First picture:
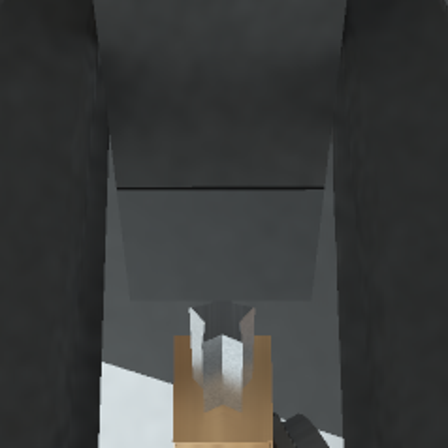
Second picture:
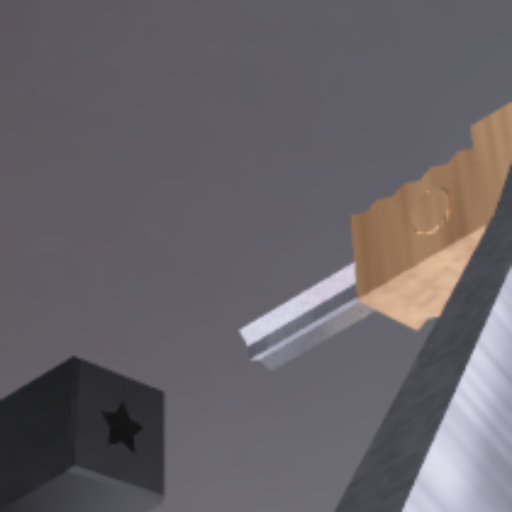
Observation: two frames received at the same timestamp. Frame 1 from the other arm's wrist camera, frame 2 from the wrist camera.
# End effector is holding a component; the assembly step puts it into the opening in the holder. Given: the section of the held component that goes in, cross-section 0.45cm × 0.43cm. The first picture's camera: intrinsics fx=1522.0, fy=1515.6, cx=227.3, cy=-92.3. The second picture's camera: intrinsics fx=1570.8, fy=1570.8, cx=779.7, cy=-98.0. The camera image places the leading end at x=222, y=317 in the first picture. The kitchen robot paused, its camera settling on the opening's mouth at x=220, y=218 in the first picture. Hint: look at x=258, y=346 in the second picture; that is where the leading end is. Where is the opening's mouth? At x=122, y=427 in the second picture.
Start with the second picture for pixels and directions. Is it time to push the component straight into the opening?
Yes. It's lined up and straight, so guide it straight in.
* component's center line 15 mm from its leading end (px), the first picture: x=222, y=393
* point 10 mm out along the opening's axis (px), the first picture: x=220, y=284
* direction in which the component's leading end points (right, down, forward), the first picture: [0.00, -0.61, -0.79]
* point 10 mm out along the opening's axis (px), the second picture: x=209, y=376
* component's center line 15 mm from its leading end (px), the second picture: x=395, y=266
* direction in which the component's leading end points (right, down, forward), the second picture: [-0.84, 0.51, 0.20]
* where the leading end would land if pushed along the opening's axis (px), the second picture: x=121, y=427
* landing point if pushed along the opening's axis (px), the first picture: x=222, y=218
